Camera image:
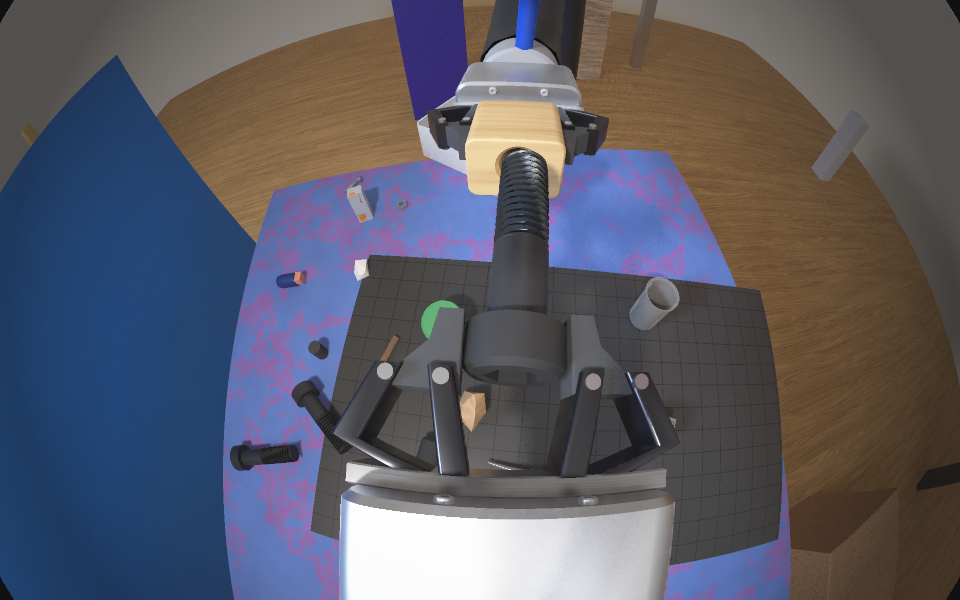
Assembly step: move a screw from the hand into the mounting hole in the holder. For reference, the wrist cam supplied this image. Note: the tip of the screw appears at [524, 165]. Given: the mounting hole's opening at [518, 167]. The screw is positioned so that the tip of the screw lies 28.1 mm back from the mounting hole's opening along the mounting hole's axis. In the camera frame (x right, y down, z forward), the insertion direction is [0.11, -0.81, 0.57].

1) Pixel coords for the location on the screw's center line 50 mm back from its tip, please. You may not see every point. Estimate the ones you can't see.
[520, 266]
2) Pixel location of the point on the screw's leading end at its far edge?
[523, 180]
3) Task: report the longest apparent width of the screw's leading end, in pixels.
43 px
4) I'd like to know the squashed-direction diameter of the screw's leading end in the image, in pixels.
31 px
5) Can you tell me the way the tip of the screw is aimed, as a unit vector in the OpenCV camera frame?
[0.10, -0.90, 0.43]
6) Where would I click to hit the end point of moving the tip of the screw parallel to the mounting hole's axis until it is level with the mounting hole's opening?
[525, 136]
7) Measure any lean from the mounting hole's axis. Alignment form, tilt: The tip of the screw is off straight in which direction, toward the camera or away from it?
The tip is off straight by 10° toward the camera.
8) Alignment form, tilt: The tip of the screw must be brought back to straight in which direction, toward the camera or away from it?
The tip must be brought back 10° away from the camera.
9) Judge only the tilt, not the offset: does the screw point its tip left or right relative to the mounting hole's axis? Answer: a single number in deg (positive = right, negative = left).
0
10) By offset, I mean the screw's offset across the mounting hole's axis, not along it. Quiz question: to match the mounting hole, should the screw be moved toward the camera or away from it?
Away from it
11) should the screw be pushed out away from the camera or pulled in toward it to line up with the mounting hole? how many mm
pushed out away from the camera, 19 mm
